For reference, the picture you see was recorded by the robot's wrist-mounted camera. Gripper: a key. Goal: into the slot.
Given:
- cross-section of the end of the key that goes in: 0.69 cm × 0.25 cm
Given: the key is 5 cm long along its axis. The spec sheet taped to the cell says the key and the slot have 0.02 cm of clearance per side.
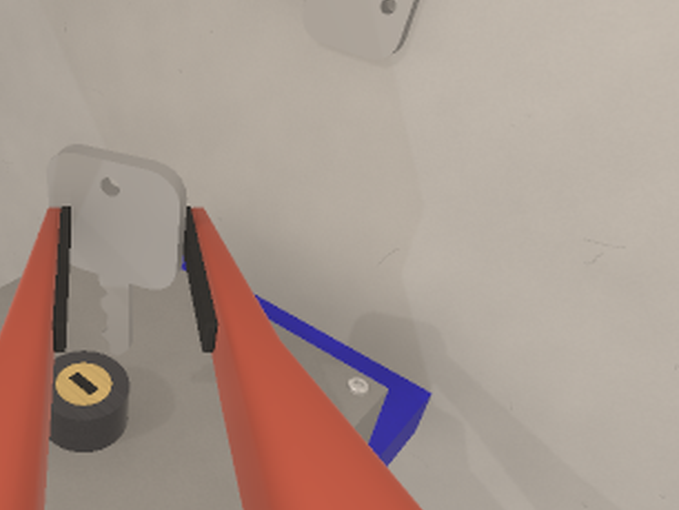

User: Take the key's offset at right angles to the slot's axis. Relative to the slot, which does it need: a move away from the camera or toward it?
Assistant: toward

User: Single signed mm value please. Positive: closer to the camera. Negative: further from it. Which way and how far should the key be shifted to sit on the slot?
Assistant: 2.7

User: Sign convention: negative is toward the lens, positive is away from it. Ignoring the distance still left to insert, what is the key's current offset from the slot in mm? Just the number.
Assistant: 2.7

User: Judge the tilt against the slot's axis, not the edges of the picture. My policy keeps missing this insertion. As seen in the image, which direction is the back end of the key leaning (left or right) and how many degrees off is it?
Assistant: Left, 1.8 degrees

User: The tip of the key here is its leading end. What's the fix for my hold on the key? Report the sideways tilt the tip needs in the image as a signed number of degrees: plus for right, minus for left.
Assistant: -1.8°

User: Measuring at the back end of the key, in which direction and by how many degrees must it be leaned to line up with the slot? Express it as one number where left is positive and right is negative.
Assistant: -1.8°

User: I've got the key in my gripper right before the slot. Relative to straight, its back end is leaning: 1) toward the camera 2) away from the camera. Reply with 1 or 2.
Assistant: 1

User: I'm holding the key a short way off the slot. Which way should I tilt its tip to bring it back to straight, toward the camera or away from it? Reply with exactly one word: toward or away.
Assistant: toward

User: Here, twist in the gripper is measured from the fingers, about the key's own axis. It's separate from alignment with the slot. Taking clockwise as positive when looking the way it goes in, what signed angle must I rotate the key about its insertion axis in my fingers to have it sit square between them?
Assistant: -27.1°

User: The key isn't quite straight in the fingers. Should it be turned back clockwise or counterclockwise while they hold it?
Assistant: It should be turned back counterclockwise, 27.1 degrees.

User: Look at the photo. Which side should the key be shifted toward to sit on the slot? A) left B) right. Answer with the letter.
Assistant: A

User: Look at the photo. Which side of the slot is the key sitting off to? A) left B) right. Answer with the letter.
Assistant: B

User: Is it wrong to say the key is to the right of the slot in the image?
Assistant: No

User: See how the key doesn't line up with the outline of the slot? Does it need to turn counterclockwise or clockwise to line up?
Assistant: clockwise

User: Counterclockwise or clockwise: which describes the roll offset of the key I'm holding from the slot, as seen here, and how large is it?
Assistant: Counterclockwise, 19.5°.
